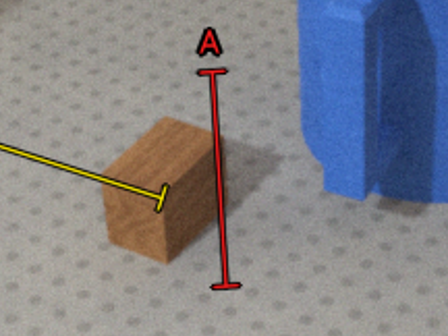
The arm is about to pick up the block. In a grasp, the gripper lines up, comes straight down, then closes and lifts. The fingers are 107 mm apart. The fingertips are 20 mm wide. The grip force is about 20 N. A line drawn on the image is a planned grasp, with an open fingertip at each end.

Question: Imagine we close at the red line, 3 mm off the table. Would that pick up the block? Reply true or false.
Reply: false
